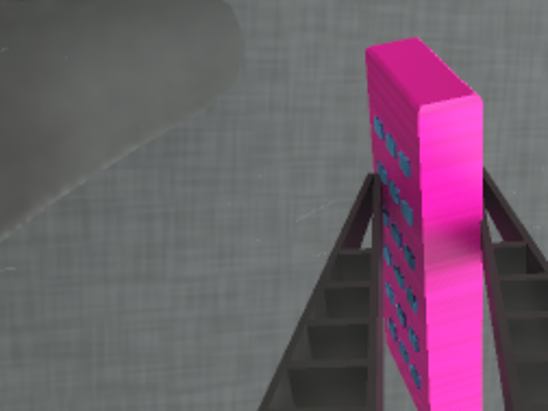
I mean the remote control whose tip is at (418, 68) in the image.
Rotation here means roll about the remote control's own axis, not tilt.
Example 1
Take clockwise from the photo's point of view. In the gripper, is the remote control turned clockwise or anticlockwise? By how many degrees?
19° anticlockwise
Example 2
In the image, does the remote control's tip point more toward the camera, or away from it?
toward
